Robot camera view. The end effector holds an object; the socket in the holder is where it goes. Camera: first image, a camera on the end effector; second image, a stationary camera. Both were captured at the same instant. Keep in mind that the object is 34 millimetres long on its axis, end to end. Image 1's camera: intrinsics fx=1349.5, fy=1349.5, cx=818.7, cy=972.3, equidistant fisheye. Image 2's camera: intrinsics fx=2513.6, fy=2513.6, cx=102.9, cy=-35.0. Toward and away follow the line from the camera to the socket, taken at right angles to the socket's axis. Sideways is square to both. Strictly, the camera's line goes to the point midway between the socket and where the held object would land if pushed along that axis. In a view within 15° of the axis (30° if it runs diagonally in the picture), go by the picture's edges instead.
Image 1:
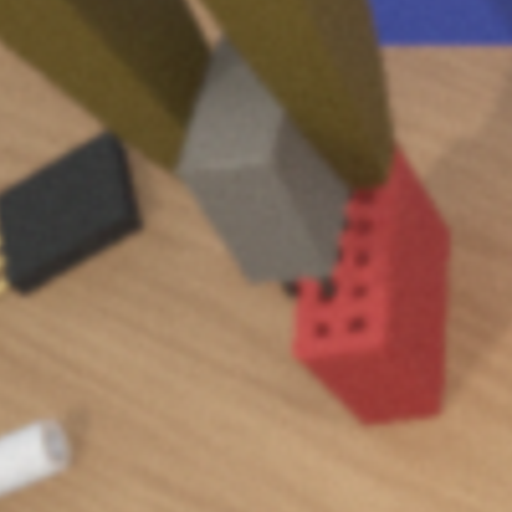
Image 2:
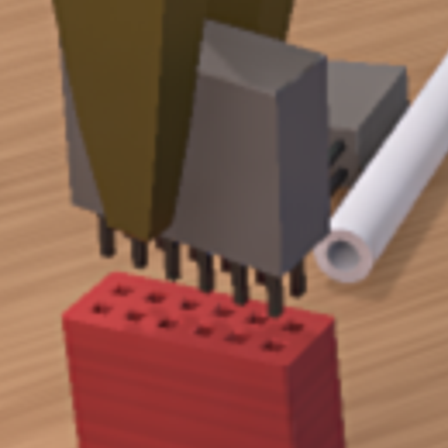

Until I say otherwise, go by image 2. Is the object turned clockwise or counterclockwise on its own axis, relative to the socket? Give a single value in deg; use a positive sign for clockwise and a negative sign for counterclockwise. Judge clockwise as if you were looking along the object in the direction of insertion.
4.0
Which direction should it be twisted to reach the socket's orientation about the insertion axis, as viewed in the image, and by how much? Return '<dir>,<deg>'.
counterclockwise,4.0
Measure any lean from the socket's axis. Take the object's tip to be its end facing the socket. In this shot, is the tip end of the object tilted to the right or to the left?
It's tilted to the left.
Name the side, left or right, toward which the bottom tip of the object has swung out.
left
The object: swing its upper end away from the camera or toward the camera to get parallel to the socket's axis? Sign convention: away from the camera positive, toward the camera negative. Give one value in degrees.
6.2
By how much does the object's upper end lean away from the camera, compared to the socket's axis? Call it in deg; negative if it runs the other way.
-6.2
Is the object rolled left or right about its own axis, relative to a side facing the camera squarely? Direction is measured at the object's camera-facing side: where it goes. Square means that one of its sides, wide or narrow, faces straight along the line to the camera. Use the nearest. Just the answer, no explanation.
Left
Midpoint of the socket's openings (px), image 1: (344, 244)
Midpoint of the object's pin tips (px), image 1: (329, 214)
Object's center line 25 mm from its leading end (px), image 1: (274, 103)
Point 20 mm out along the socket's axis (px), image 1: (292, 176)
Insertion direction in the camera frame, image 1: [0.02, -0.05, 1.00]
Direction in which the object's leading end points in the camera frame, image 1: [-0.04, 0.05, 1.00]
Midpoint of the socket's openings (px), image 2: (196, 316)
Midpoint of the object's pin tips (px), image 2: (201, 274)
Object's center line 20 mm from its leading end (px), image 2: (195, 138)
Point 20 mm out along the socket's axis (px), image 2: (181, 175)
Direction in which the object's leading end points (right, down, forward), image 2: [0.06, 0.89, 0.46]
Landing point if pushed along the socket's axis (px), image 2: (206, 318)
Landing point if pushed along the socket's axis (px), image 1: (345, 235)
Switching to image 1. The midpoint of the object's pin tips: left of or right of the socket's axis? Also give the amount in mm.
Right, 1 mm
